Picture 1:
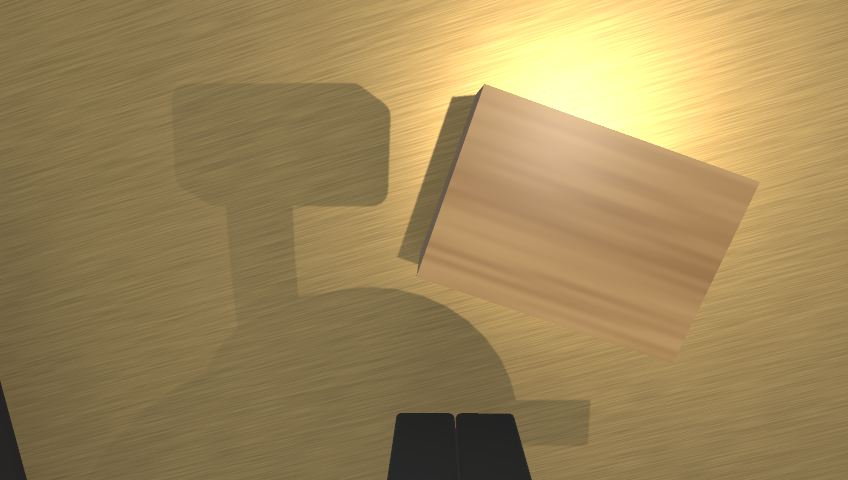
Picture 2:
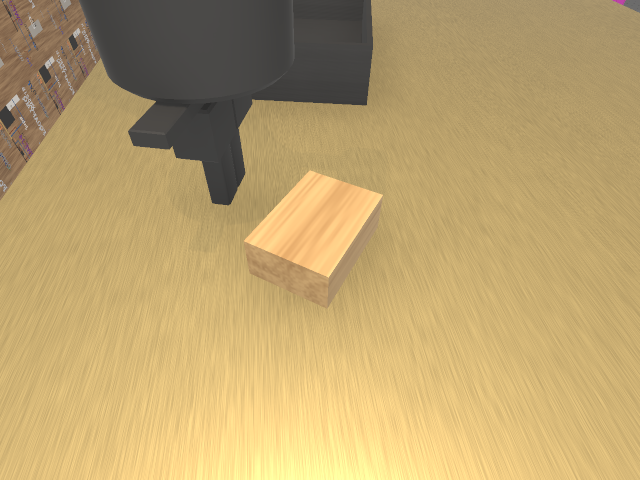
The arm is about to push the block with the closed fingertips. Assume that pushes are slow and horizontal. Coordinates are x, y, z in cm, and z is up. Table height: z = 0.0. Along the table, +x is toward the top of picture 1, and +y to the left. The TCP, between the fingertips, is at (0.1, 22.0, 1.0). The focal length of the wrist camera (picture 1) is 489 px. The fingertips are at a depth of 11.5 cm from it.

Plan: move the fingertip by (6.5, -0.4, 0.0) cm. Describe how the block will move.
It slides, and turns clockwise by about 50° (seen from above).

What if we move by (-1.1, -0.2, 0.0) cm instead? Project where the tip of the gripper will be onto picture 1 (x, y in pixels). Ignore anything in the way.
(464, 471)
